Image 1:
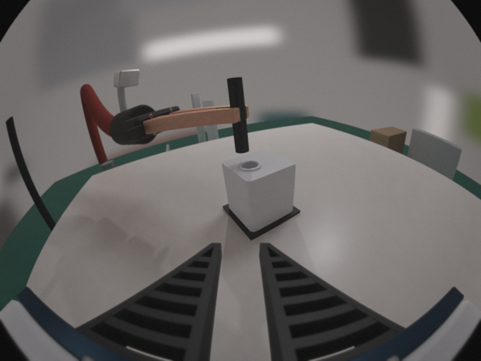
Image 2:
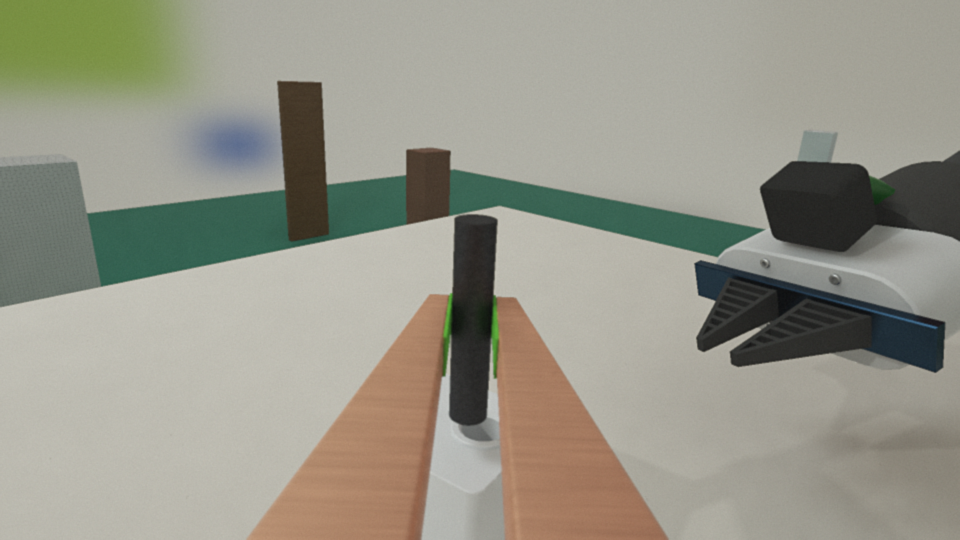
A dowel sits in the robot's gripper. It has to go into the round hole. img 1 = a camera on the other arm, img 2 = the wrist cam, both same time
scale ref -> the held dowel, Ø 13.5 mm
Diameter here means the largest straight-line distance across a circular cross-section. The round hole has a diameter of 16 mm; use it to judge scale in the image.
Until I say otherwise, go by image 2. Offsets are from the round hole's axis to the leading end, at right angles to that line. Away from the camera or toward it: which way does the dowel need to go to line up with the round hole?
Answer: away

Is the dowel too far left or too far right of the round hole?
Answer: left

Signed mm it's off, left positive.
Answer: 5.4 mm
